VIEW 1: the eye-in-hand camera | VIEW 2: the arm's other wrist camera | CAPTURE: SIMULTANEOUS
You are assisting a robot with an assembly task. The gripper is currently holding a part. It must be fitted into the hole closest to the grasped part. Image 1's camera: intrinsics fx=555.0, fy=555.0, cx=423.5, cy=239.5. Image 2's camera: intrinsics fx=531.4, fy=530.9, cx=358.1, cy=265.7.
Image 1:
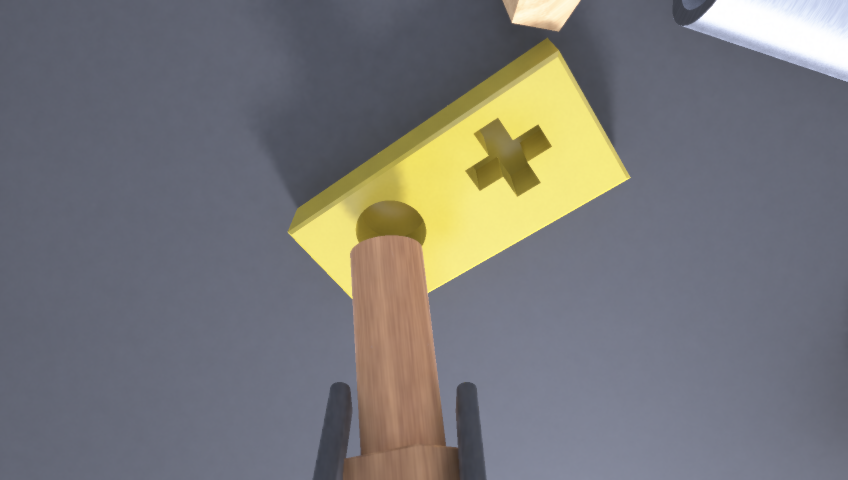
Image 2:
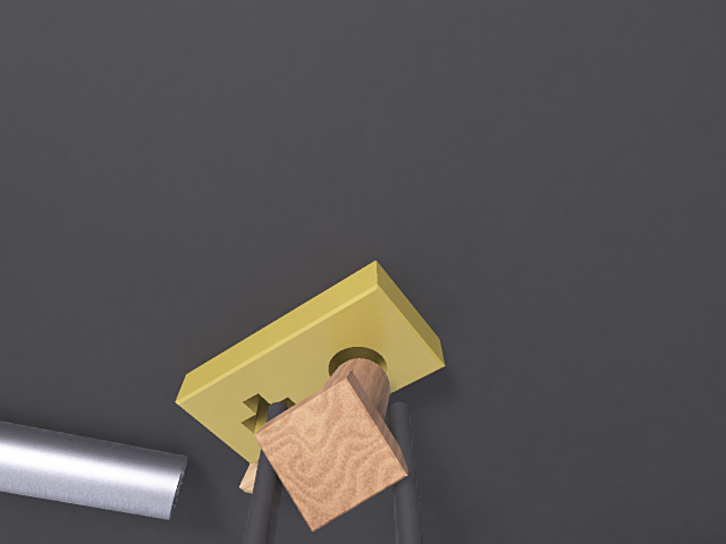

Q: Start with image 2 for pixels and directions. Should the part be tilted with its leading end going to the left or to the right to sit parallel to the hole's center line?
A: left
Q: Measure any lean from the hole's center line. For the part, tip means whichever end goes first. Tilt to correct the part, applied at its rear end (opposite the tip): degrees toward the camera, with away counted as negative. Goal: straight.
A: -31°
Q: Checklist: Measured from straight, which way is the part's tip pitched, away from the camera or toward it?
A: The tip is pitched 31° away from the camera.
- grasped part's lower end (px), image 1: (386, 252)
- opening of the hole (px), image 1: (391, 231)
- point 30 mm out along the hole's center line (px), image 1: (384, 293)
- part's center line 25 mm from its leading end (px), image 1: (394, 339)
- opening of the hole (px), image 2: (357, 369)
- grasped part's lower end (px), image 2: (360, 388)
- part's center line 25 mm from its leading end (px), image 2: (350, 408)
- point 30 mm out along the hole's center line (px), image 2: (357, 438)
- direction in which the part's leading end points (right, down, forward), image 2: [0.11, 0.00, 0.99]
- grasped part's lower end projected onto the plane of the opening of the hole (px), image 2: (359, 367)
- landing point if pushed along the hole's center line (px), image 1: (388, 234)
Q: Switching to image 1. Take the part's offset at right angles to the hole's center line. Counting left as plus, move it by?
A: -0.7 mm
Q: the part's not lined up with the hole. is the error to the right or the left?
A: to the left
